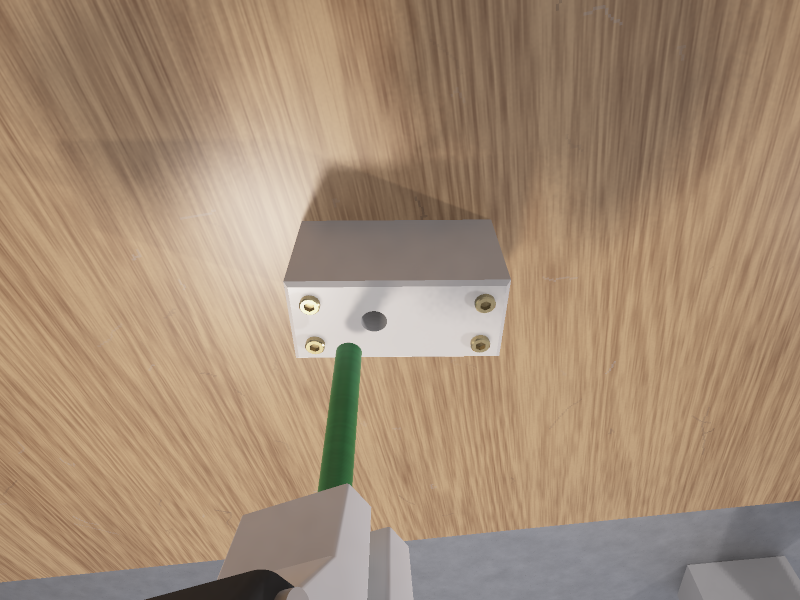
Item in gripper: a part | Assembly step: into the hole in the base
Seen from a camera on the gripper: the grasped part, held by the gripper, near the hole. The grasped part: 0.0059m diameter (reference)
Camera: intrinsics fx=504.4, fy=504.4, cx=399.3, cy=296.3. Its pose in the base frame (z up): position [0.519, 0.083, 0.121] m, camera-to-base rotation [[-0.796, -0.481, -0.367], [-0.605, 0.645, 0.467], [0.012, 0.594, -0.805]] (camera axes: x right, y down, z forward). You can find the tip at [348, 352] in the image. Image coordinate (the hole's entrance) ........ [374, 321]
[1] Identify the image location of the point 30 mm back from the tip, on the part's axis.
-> [337, 465]
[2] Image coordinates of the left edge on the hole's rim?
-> [360, 320]
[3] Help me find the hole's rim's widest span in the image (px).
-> 26 px
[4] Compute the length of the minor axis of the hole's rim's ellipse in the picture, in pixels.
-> 20 px
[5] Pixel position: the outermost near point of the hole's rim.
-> [375, 311]
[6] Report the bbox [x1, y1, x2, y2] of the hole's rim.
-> [361, 311, 387, 331]
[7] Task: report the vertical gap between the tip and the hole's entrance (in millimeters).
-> 6.3 mm
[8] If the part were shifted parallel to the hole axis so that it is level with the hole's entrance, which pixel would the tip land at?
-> [350, 334]
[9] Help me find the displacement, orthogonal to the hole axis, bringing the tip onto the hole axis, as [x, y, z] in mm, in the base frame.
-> [-2.1, -6.6, 0.0]
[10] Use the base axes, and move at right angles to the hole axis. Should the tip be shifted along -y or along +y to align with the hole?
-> -y
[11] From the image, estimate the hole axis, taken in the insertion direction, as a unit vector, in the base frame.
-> [0.00, 0.00, -1.00]
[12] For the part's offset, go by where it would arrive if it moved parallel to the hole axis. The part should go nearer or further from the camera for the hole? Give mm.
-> Nearer, 4.5 mm.
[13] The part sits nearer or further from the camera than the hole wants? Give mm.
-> Further, 4.5 mm.
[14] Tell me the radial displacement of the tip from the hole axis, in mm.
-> 6.9 mm
